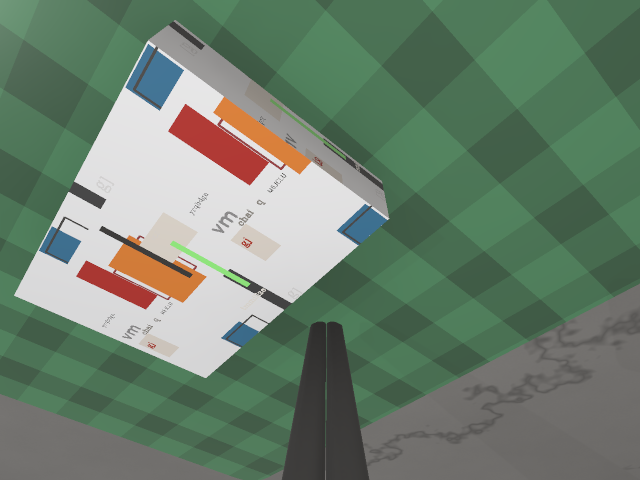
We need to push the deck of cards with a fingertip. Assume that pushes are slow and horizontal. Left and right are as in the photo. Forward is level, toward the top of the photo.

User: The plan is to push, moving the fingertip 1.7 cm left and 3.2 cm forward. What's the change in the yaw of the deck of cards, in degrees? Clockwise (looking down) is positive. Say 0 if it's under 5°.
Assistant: -19

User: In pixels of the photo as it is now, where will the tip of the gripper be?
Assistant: (265, 252)

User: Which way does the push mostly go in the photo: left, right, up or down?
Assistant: up

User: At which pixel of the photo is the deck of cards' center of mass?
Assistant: (194, 239)

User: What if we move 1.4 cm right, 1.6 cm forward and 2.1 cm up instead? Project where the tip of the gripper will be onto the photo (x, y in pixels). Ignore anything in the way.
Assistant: (379, 353)
